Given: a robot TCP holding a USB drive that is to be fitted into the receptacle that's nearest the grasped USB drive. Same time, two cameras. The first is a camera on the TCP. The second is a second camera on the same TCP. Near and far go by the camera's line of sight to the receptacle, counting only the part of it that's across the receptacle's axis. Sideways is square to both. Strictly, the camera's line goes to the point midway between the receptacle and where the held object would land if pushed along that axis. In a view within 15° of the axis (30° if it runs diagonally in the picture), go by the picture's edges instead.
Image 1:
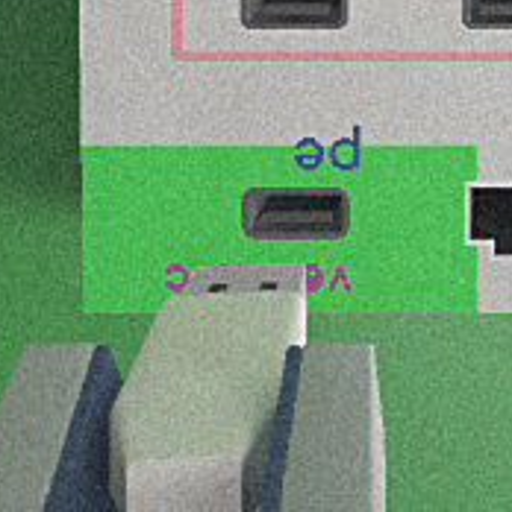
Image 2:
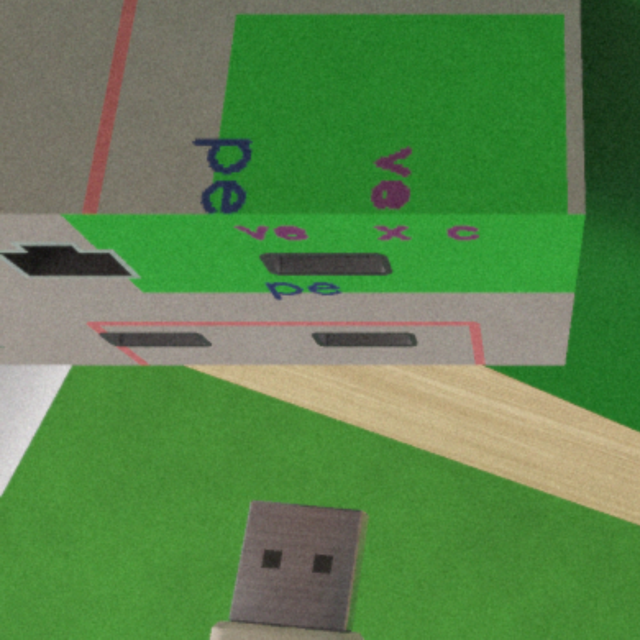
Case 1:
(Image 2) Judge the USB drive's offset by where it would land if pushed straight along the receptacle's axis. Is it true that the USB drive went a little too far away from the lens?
Yes

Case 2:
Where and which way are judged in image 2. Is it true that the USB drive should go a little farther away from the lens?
No

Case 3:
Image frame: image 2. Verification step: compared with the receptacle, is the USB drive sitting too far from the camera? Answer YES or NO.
YES

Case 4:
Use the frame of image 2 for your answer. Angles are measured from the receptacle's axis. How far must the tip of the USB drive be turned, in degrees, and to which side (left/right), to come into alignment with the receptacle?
5 degrees, left

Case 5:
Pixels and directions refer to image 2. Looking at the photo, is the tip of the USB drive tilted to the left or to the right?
To the right.

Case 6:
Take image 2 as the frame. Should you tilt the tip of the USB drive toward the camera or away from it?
away

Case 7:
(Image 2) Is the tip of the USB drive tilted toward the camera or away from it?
toward
